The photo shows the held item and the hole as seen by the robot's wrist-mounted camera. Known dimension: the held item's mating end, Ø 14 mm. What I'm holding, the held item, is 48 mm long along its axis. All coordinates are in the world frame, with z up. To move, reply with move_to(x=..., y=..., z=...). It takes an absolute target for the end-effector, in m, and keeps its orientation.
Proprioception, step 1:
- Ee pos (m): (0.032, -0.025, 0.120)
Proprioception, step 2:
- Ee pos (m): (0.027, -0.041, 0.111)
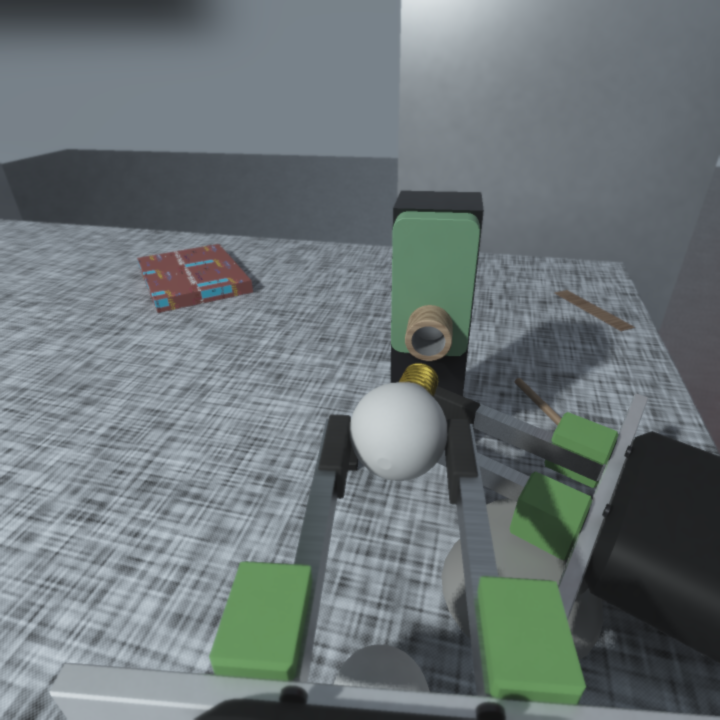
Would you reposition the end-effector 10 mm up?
move_to(x=0.027, y=-0.041, z=0.121)

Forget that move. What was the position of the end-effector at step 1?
(0.032, -0.025, 0.120)
